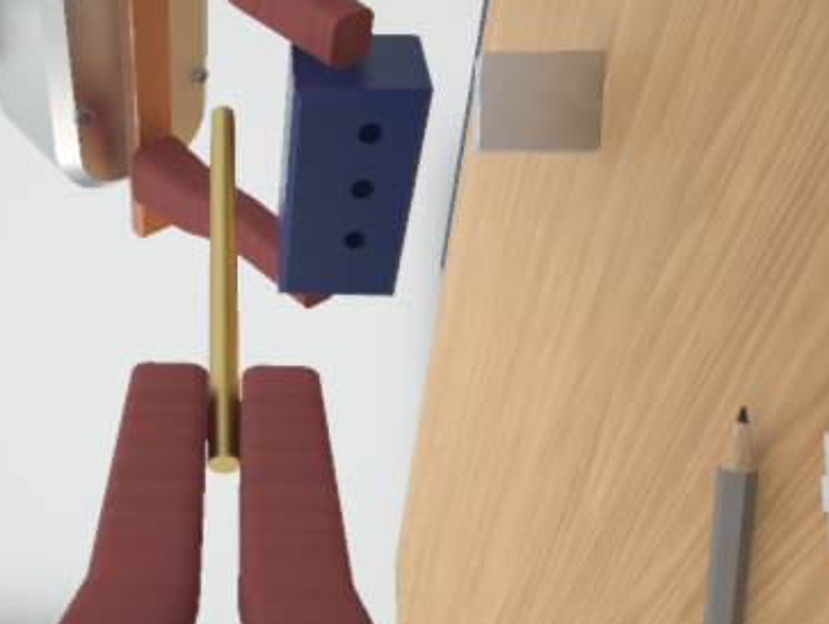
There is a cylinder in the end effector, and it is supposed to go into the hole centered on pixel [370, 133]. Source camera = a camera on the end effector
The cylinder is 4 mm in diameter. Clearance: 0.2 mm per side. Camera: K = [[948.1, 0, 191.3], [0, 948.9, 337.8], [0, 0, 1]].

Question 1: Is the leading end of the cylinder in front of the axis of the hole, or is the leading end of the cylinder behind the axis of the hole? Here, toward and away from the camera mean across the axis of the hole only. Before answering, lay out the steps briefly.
Tip at (222, 115), hole at (370, 133)
Gap along the axis ≈ 7.4 mm
Pushed straight in, it lands at (223, 92)
Its miss has a component of 54.5 px toward the viewer
Scale that way ≈ 4.95 px/mm
Offset = 54.5 / 4.95 = 11.0 mm
Answer: in front
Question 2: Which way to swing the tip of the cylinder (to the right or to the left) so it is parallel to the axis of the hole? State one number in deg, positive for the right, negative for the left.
1
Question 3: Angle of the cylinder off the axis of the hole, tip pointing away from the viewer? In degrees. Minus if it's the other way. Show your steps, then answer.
Tip at (222, 115)
50 mm back along its center line: (223, 342)
If it were straight, that would be at (214, 319)
The difference has a component of 25.0 px away from the viewer
At about 5.43 px/mm, that's 25.0 / 5.43 = 4.6 mm
Its tail end leans asin(4.6 / 50) = 5° that way, so its tip points toward the viewer
Answer: -5
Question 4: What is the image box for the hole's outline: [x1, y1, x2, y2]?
[358, 123, 382, 144]
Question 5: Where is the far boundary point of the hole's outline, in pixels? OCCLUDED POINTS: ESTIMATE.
(370, 144)
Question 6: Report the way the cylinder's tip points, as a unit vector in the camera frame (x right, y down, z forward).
[0.02, -0.76, 0.65]
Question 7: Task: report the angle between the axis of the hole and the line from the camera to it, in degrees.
33 degrees
